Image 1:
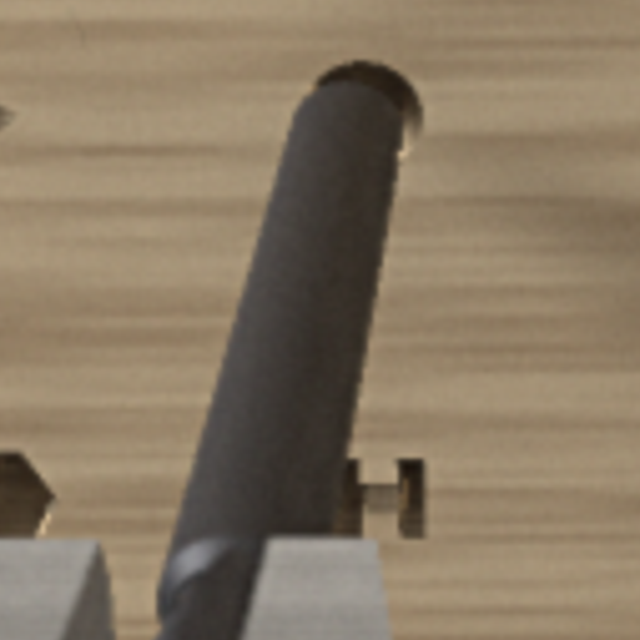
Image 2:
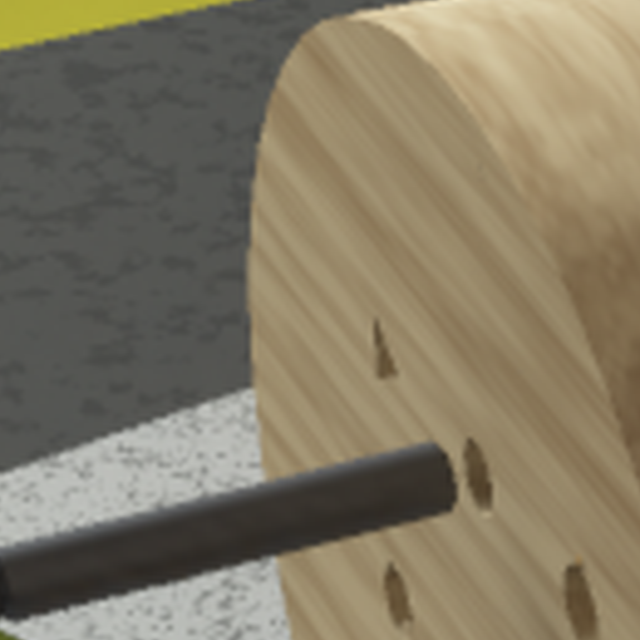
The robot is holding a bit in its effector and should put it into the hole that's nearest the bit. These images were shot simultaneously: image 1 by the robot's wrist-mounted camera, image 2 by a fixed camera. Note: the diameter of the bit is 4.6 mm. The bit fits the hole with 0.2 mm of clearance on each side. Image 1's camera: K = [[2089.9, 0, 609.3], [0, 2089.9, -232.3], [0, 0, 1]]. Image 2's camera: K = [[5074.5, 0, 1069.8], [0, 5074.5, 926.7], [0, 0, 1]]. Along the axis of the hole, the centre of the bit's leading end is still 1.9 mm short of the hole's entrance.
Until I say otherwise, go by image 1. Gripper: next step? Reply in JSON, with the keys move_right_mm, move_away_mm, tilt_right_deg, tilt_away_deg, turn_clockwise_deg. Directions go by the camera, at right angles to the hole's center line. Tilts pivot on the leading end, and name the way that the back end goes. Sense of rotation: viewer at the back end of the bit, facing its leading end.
{"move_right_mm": 0.5, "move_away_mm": 0.2, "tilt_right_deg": -1, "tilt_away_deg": -1, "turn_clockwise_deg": 0}
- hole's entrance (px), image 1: (364, 115)
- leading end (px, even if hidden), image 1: (348, 127)
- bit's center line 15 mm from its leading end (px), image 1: (300, 337)
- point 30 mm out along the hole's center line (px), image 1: (245, 592)
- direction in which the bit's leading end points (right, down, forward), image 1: [-0.01, -0.30, 0.95]
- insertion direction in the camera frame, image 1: [0.00, -0.28, 0.96]
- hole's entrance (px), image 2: (478, 477)
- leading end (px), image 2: (446, 475)
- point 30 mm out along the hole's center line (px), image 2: (1, 581)
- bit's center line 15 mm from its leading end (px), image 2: (212, 533)
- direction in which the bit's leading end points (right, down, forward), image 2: [0.89, -0.27, 0.36]
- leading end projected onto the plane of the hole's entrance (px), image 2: (475, 469)
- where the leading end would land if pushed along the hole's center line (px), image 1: (353, 107)
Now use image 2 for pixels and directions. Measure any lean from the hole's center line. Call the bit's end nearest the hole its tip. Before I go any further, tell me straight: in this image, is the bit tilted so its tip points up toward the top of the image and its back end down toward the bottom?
Yes
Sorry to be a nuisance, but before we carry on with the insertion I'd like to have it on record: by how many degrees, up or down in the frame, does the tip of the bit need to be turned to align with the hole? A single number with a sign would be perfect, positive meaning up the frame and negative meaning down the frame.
-2°
